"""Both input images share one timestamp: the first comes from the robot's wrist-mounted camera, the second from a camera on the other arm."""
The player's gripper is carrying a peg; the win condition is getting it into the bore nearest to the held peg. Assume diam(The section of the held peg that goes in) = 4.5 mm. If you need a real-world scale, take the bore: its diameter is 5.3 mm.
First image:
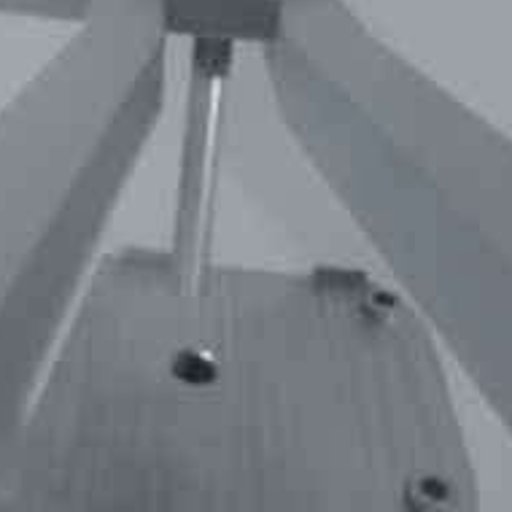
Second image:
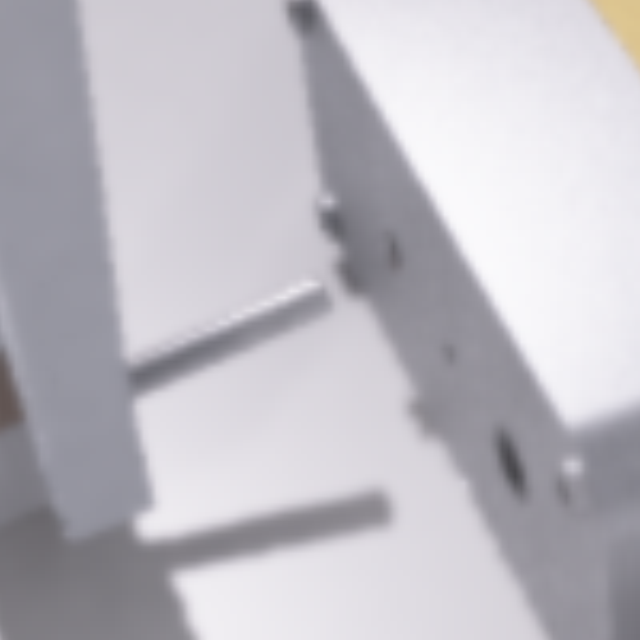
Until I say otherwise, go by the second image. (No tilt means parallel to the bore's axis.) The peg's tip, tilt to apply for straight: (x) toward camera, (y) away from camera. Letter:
y

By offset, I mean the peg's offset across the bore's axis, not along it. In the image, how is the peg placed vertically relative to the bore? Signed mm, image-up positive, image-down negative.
-2 mm

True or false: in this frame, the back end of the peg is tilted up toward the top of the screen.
False

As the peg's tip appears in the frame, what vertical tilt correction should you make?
Tip tilted down
